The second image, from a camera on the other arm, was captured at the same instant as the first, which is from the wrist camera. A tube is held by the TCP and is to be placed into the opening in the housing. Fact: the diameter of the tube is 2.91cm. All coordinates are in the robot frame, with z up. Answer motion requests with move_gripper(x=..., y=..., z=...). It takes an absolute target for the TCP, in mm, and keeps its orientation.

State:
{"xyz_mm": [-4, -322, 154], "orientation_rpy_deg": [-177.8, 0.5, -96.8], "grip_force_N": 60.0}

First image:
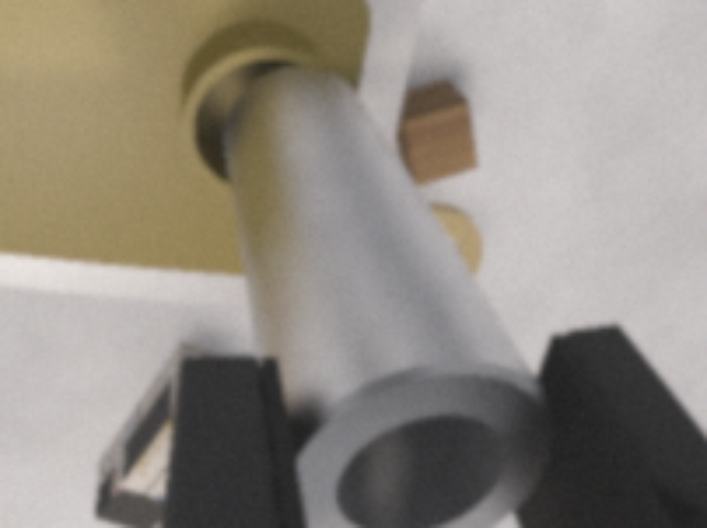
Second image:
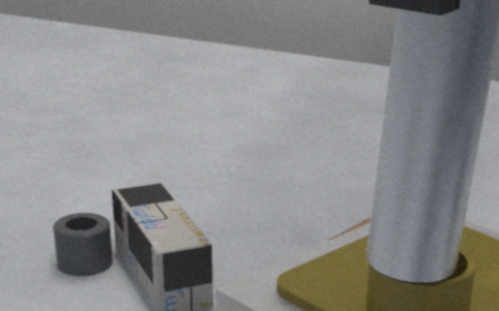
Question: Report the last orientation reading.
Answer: [-177.8, 0.5, -96.8]
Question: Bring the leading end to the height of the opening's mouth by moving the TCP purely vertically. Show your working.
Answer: Now at [-4, -322, 154]
Move by [0, 0, -2]
x: -4 + 0 = -4
y: -322 + 0 = -322
z: 154 - 2 = 152
Answer: move_gripper(x=-4, y=-322, z=152)
